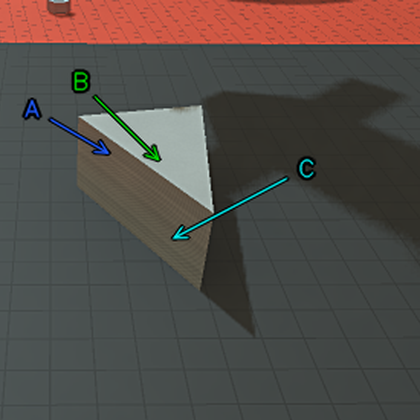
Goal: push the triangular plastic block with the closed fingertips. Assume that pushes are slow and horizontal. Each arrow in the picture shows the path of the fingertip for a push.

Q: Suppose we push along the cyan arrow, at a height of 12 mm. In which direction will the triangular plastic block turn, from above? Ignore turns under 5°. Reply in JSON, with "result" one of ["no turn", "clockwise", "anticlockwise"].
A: {"result": "clockwise"}

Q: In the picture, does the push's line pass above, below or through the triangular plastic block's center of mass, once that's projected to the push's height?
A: Below it

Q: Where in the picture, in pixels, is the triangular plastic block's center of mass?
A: (157, 176)
